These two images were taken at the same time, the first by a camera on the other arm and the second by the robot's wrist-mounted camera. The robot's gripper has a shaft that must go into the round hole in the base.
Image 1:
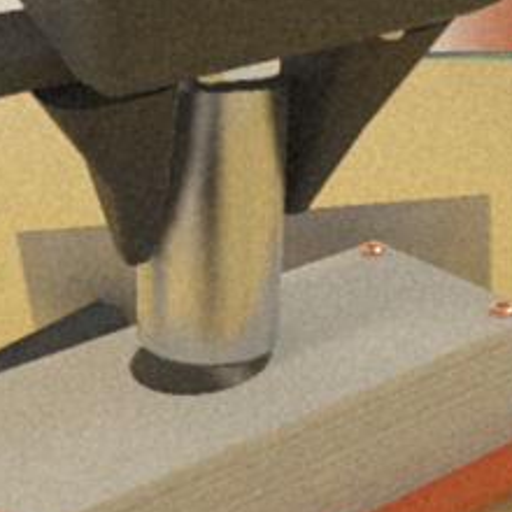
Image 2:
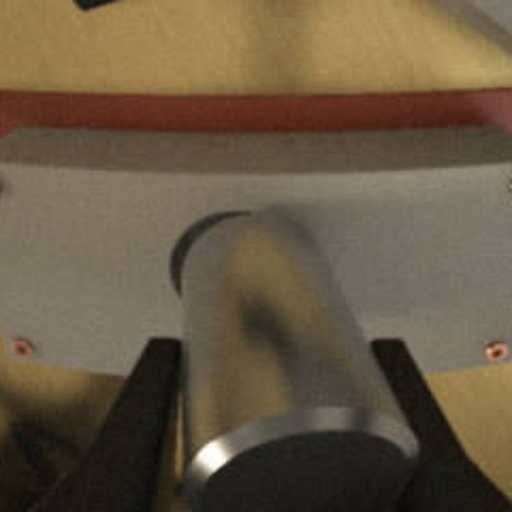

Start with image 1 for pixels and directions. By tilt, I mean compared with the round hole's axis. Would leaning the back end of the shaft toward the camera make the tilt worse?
No
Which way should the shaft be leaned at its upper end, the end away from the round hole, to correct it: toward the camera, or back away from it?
Toward the camera
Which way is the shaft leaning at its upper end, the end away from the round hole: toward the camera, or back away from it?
Back away from it
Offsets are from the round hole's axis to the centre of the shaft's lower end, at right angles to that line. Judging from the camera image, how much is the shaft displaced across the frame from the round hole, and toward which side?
2.1 mm toward the right
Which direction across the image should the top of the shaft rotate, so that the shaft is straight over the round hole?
Left
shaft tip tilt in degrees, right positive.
-7.8
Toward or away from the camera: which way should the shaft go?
Toward the camera
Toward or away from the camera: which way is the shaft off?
Away from the camera
